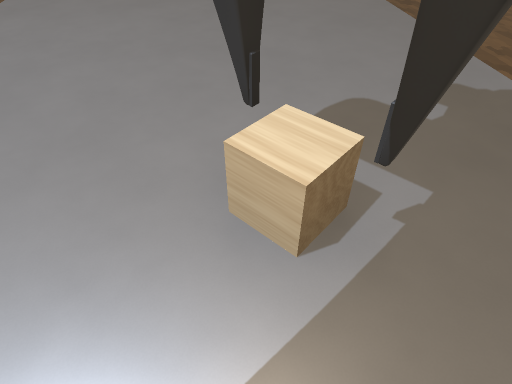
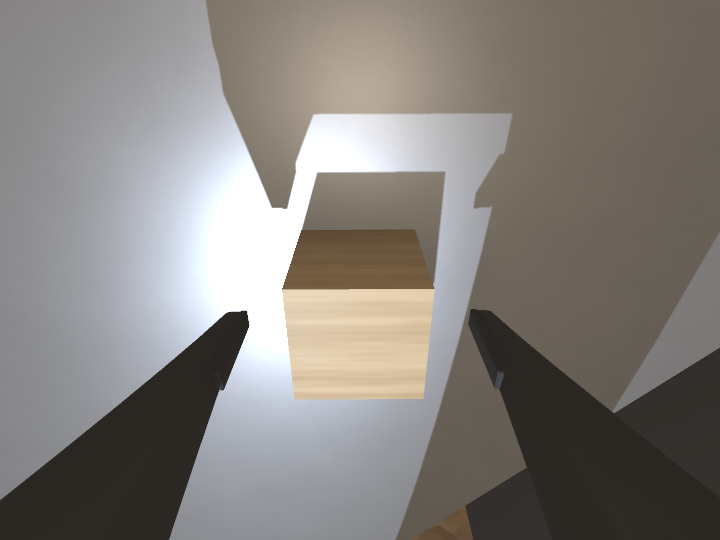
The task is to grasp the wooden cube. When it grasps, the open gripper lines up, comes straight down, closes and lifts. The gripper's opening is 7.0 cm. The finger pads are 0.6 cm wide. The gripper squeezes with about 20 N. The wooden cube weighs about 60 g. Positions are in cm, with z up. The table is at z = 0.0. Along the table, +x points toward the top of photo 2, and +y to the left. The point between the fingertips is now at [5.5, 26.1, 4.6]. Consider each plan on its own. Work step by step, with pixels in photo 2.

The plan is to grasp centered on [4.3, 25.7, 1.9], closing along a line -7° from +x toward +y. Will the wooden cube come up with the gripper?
Open fingertips: [357, 369] and [382, 219]
Their height above the table: 1.9 cm
Way in: clear.
The fingers overlap it by 2.8 cm from their tips.
Width at the pads: 4.7 cm
Once gripped, the pads press on it about 5° from head-on.
Weight: about 60 g
Center of mass: [358, 309], 0.4 cm horizontally from the middle of where it's gripped
The pads can hold that.
Answer: Yes.

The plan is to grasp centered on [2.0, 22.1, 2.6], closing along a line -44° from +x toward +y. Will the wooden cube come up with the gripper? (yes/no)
Open fingertips: [395, 403] and [531, 307]
Their height above the table: 2.6 cm
Way in: clear.
Between the pads: nothing. They close 0.9 cm to the side of it.
Answer: no

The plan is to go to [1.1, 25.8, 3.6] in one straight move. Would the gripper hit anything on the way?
Path of the gripper's tip: [358, 317] to [366, 394]
Height above the table: 4.6 cm to 3.6 cm
Nothing is in the way.
Answer: No.

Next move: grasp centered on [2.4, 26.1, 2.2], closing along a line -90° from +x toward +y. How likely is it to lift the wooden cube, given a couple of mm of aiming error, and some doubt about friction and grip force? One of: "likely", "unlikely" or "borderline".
Open fingertips: [272, 347] and [444, 345]
Their height above the table: 2.2 cm
Way in: clear.
The fingers overlap it by 2.4 cm from their tips.
Width at the pads: 4.6 cm
Once gripped, the pads press on it head-on.
Weight: about 60 g
Center of mass: [358, 309], 1.9 cm horizontally from the middle of where it's gripped
The pads can hold that.
Answer: likely

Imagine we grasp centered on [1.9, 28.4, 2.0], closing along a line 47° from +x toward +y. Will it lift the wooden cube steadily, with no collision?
Open fingertips: [233, 305] and [363, 394]
Their height above the table: 2.0 cm
Way in: clear.
The fingers overlap it by 2.6 cm from their tips.
They only catch its edge, so the first finger pushes it aside.
Answer: No.

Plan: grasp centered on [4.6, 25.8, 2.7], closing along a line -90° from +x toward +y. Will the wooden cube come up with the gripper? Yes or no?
Open fingertips: [272, 309] and [461, 308]
Their height above the table: 2.7 cm
Way in: clear.
The fingers overlap it by 1.9 cm from their tips.
Width at the pads: 4.6 cm
Once gripped, the pads press on it head-on.
Weight: about 60 g
Center of mass: [358, 309], 0.3 cm horizontally from the middle of where it's gripped
The pads can hold that.
Answer: Yes
